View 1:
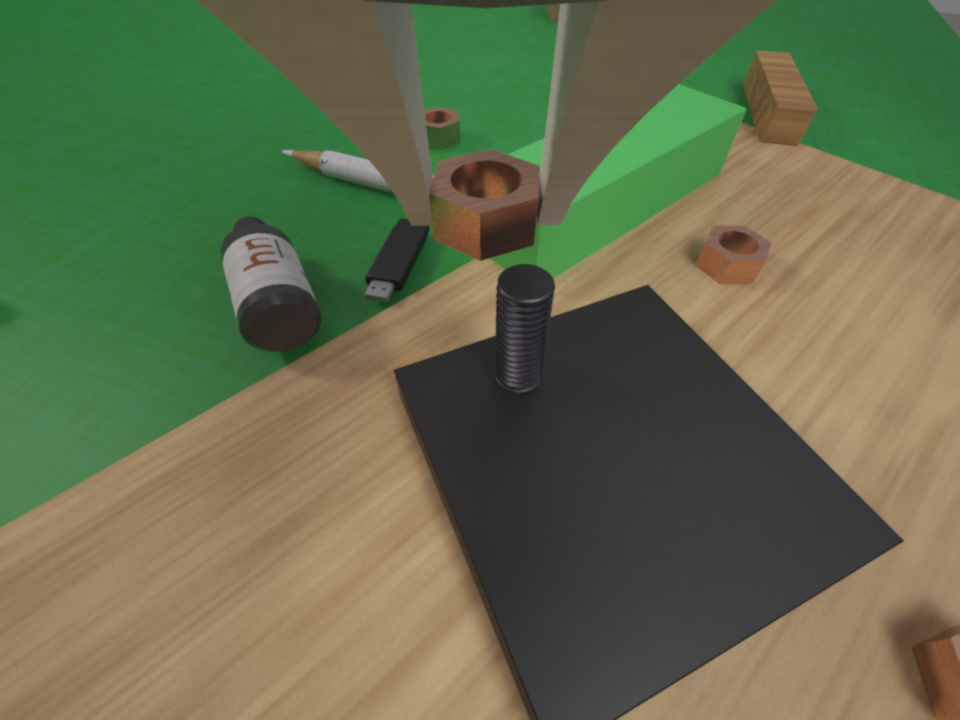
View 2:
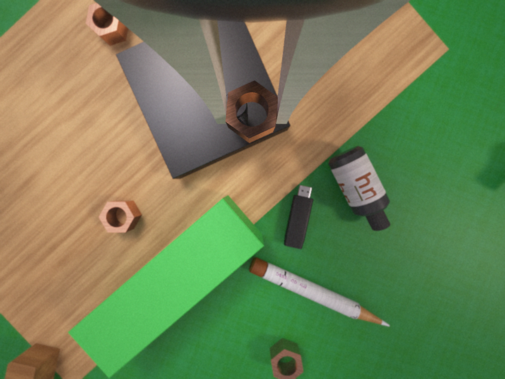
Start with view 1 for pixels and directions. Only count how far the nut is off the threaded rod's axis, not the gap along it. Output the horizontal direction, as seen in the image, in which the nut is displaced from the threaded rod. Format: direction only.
left
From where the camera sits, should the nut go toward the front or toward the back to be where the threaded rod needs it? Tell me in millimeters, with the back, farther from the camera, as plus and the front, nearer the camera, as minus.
-7.5 mm
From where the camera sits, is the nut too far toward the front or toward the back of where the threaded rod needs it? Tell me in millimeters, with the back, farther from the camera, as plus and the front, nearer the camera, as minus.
+7.5 mm
